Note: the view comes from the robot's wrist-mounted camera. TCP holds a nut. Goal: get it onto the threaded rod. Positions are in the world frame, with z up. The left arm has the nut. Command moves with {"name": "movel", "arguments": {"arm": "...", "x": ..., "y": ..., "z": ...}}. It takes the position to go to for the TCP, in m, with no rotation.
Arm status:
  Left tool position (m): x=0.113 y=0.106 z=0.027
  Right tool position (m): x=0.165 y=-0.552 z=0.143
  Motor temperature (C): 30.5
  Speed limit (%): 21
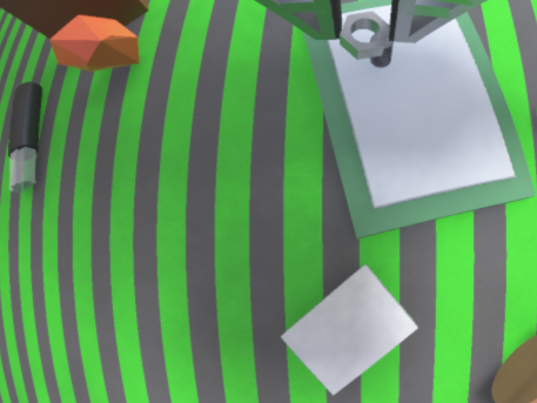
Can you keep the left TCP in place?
{"name": "movel", "arguments": {"arm": "left", "x": 0.113, "y": 0.106, "z": 0.027}}
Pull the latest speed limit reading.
21%
